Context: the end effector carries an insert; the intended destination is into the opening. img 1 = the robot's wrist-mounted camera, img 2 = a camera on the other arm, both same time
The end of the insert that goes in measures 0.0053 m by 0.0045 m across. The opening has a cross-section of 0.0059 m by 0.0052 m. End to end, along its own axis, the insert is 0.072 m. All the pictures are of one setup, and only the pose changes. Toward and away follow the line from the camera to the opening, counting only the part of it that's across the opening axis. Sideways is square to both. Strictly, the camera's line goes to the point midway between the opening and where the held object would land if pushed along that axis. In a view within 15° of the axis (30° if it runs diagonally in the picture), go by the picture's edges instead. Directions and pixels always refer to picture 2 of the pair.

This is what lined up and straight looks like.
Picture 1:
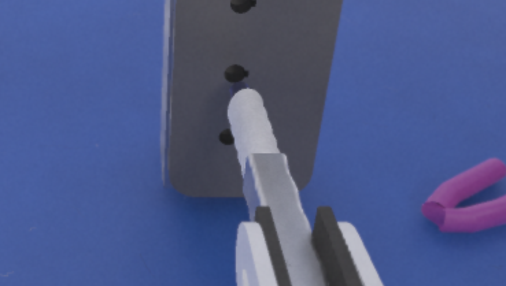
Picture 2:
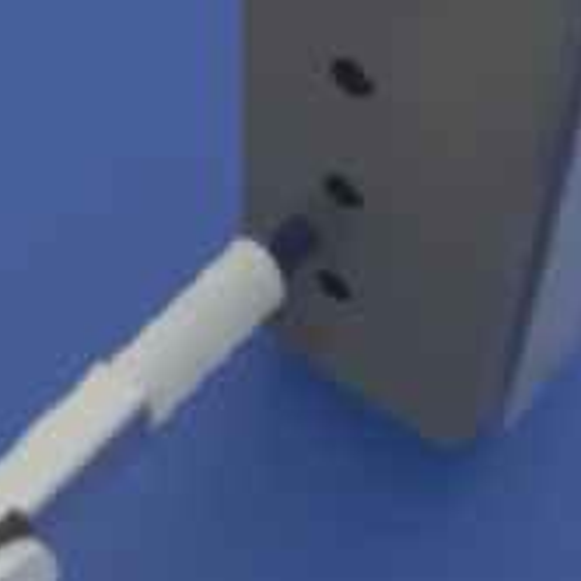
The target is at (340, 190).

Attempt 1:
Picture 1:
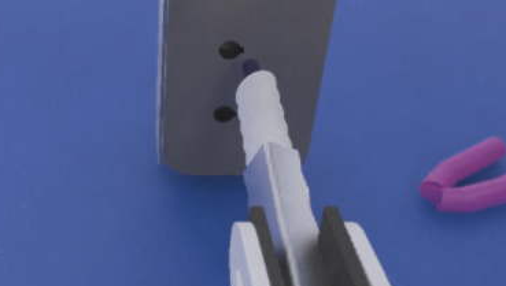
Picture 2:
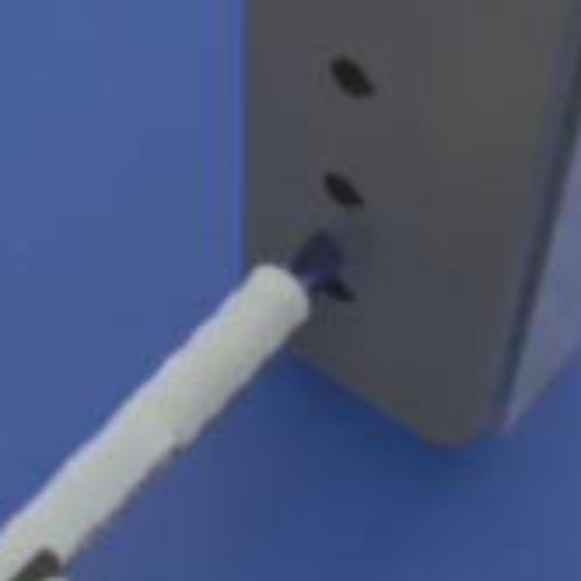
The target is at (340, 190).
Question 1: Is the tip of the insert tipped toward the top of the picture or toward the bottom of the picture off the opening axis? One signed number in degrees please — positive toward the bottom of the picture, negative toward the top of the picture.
-1
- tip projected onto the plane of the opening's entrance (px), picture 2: (367, 205)
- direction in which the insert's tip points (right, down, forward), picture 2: [0.64, -0.67, 0.38]

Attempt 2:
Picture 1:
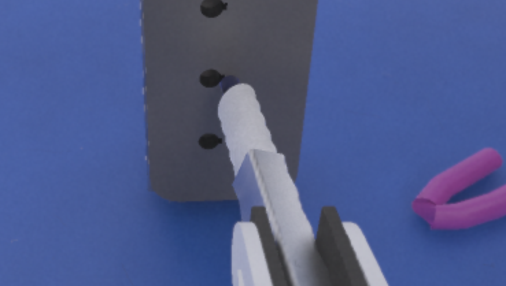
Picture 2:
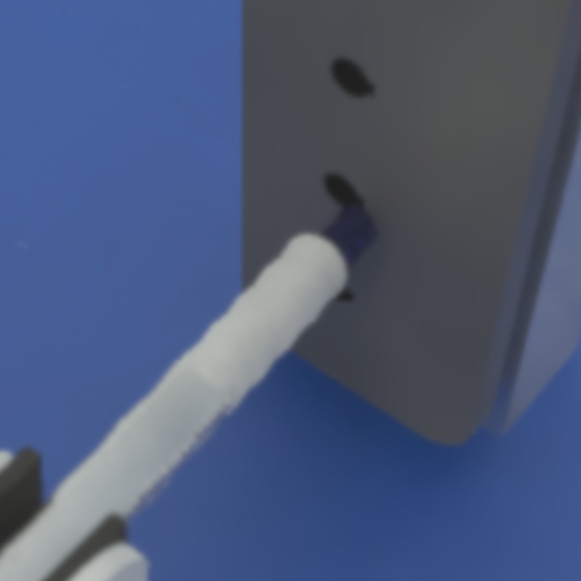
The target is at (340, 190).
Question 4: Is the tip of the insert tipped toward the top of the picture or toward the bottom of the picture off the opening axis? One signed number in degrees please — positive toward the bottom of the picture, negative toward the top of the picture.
-2
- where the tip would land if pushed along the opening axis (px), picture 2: (369, 208)
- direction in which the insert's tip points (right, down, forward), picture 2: [0.59, -0.65, 0.48]

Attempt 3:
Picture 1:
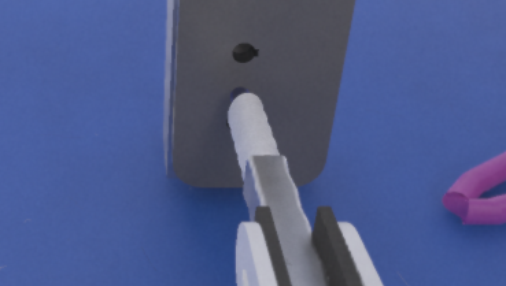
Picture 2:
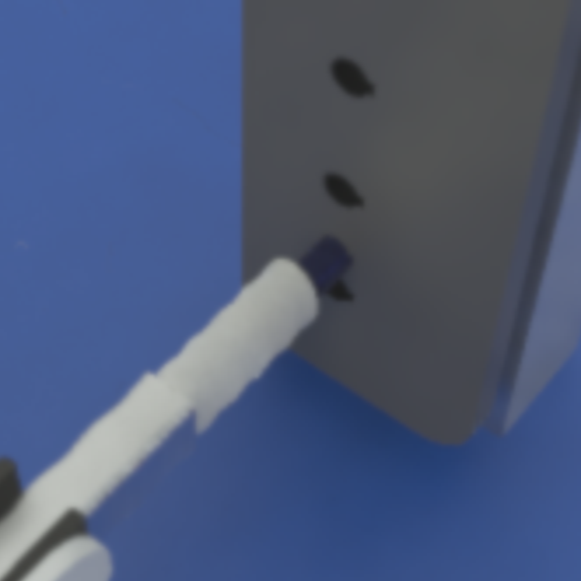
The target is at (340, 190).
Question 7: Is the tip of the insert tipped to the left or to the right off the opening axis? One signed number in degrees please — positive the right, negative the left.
+1
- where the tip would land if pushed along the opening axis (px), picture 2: (336, 248)
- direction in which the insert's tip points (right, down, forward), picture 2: [0.63, -0.62, 0.47]

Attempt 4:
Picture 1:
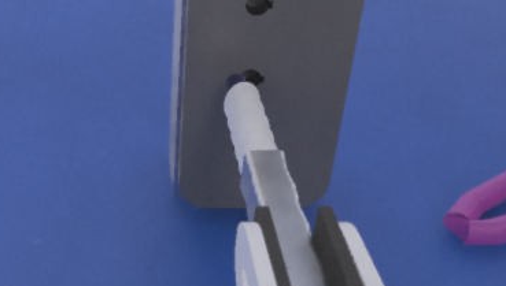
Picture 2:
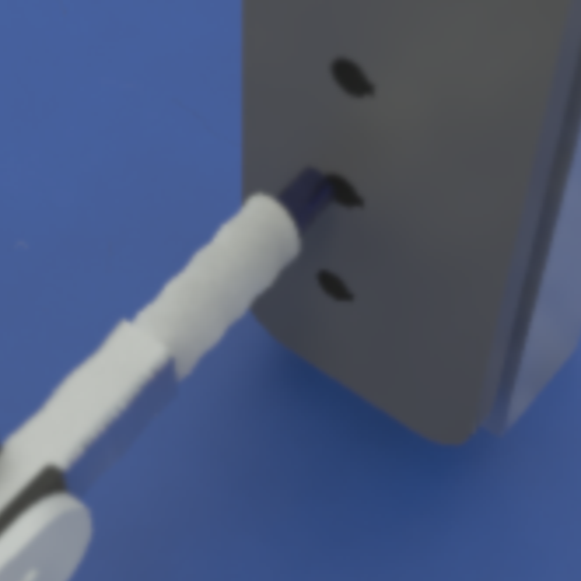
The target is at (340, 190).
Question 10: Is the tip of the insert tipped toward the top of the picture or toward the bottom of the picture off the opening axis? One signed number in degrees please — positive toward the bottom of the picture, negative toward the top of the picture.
-2
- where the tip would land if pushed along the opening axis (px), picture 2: (318, 179)
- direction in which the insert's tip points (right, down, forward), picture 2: [0.61, -0.67, 0.42]
